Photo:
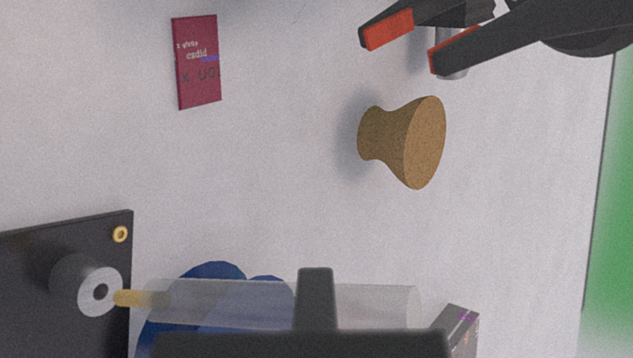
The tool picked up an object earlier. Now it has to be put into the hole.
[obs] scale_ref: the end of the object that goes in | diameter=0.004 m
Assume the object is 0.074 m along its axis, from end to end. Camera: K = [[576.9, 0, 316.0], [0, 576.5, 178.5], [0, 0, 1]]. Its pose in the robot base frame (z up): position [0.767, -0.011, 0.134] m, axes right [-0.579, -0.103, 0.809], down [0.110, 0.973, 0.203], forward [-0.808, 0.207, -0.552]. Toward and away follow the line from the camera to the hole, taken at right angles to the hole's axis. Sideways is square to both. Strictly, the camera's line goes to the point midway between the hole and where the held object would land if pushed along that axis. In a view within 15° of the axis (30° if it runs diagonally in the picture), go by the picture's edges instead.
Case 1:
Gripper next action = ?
Tilt the object's tail end 17° down in the image, pivoting on its tip. Shift the object 1 mm down in the image and 1 mm away from the camera. Then slide it straight in.

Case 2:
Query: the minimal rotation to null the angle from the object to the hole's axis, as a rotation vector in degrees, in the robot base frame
[-13, 10, 0]

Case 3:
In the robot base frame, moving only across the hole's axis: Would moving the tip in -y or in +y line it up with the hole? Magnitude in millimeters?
1 mm +y

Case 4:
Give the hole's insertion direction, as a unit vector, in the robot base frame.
[0.00, 0.00, -1.00]

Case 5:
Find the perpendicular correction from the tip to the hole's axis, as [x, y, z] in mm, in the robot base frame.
[-0.5, 1.2, 0.0]
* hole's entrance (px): (100, 291)
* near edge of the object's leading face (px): (113, 295)
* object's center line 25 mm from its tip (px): (201, 301)
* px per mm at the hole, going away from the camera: 3.1
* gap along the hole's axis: 8 mm
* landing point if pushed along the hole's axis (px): (99, 287)
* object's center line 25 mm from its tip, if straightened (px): (188, 333)
